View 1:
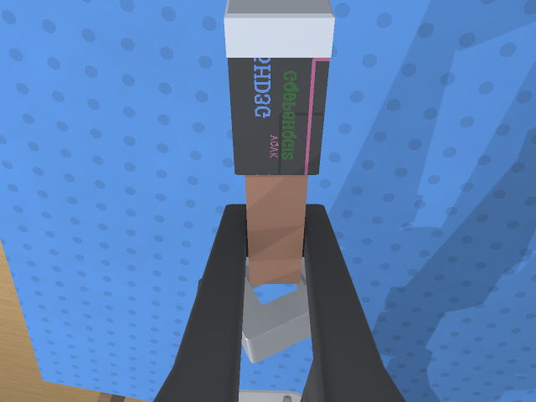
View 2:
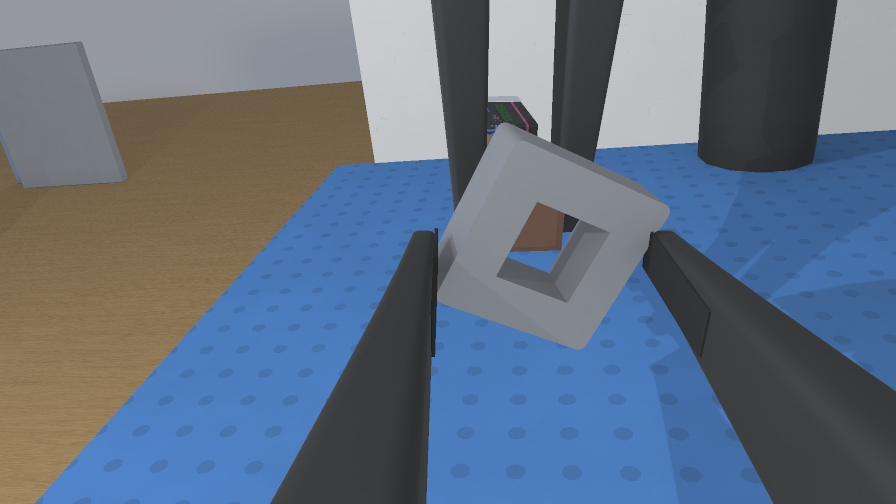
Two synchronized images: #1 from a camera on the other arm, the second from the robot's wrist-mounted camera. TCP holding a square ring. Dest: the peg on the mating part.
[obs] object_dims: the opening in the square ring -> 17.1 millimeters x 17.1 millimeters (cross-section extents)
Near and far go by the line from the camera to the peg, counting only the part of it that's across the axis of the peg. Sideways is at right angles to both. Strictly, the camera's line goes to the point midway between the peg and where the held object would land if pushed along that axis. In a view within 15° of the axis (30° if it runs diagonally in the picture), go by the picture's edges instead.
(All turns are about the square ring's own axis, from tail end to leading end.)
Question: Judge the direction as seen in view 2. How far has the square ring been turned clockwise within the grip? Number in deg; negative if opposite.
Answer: 26

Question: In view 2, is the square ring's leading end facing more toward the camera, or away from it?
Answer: away
